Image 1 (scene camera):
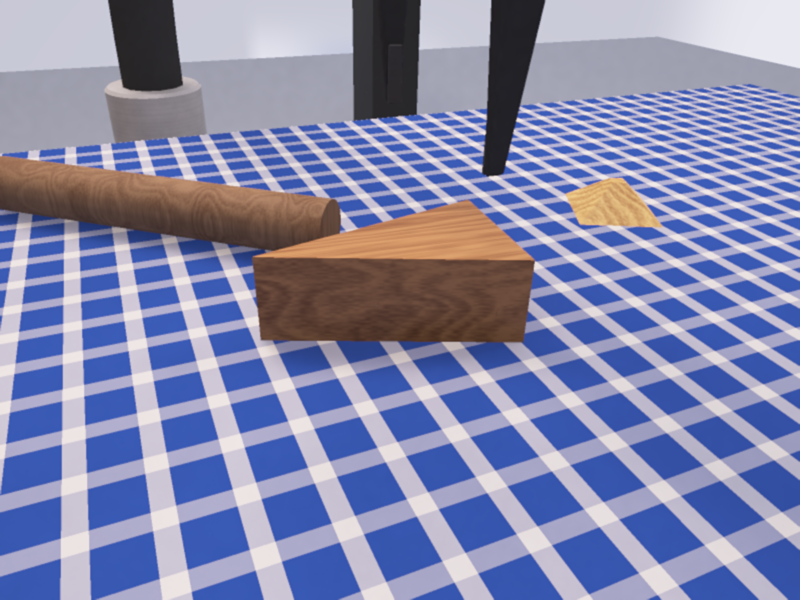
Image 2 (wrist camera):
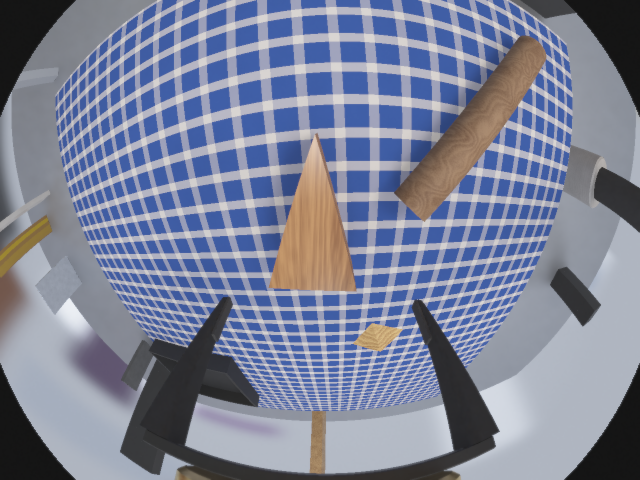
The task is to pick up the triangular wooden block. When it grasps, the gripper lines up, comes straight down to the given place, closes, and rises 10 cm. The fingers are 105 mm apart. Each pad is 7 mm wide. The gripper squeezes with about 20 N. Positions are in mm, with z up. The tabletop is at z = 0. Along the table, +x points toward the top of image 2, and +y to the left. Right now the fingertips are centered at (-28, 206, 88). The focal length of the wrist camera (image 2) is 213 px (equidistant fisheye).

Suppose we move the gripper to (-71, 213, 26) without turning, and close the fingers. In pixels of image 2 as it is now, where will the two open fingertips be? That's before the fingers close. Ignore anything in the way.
(257, 284) and (372, 286)

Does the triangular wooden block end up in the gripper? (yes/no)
no
